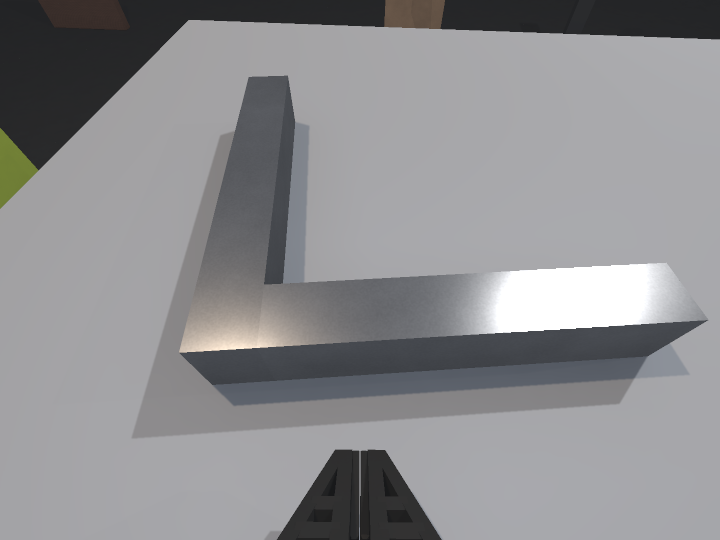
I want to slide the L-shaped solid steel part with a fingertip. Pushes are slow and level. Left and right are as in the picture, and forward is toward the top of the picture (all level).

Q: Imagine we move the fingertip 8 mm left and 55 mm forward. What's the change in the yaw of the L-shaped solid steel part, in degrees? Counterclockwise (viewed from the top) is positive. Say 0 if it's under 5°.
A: 0
